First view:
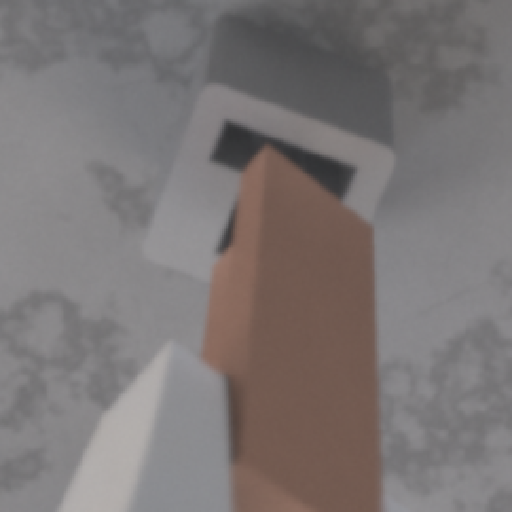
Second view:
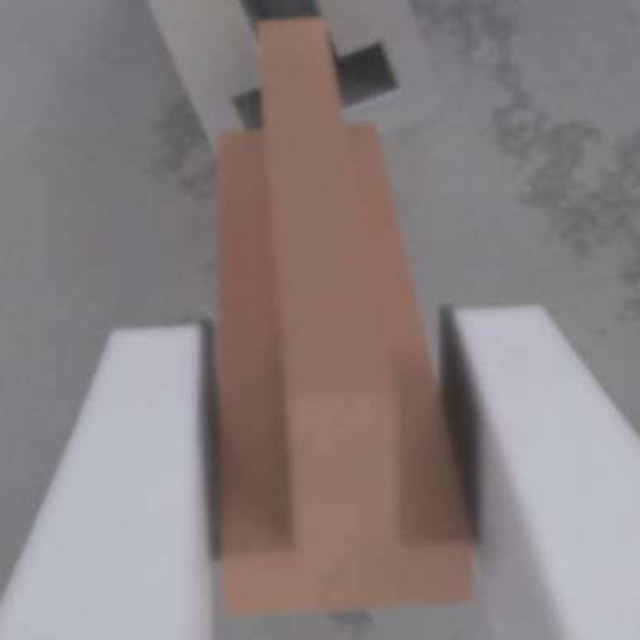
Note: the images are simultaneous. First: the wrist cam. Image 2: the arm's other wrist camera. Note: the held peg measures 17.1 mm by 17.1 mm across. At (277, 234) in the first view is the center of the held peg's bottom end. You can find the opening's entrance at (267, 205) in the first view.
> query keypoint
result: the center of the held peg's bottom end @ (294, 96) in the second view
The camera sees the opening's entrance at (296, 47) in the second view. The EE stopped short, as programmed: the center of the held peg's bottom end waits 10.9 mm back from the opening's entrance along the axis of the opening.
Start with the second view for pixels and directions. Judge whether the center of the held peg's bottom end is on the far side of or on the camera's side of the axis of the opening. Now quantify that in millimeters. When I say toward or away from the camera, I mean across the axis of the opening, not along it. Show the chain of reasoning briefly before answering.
The second view: tip at (294, 96), opening at (296, 47)
The first view: tip at (277, 234), opening at (267, 205)
Let g be the gap along the axis, d the offset away from the second view's camera, and s the offset to the right in the second view
s ≈ -0.8 mm
In the second view it looks 5.1 mm out along the axis: 0.32 g + 0.95 d + 0.01 s = 5.1
In the first view it looks 3.5 mm out along the axis: 0.41 g - 0.79 d - 0.46 s = 3.5
Solving: g = 10.9 mm, d = 1.7 mm
Final answer: far side, 1.7 mm

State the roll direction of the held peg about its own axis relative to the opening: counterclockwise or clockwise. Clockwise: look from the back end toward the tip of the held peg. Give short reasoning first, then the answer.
Across its tip, its midline runs from (214, 101) to (374, 91)
Matched to the opening, that would run from (220, 124) to (369, 68)
So it's rolled about 19° clockwise
Final answer: clockwise

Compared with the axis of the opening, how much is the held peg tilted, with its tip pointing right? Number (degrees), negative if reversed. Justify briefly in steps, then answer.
Tip at (294, 96)
50 mm back along its center line: (322, 320)
If it were straight, that would be at (319, 313)
The difference has a component of 2.1 px right
At about 12.47 px/mm, that's 2.1 / 12.47 = 0.2 mm
Its back end leans asin(0.2 / 50) = 0° that way
Final answer: 0

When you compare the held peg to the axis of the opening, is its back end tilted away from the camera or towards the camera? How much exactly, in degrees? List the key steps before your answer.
If it were straight, the held peg would be seen about 20° from end-on
It's seen about 21° from end-on
Its back end leans 21 - 20 = 1° away from the camera, so its tip points towards the camera
Final answer: away, 1 degree

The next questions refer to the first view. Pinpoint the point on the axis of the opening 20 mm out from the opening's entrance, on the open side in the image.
(261, 271)

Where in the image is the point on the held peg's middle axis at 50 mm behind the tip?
(263, 431)

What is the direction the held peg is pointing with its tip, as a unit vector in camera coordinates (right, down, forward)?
[0.00, -0.48, 0.88]

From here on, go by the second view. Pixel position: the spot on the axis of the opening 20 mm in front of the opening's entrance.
(304, 111)

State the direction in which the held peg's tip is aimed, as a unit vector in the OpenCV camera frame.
[-0.03, -0.45, 0.89]

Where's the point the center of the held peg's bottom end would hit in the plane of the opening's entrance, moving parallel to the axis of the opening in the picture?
(290, 62)

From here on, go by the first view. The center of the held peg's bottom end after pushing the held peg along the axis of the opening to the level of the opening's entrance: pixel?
(280, 199)
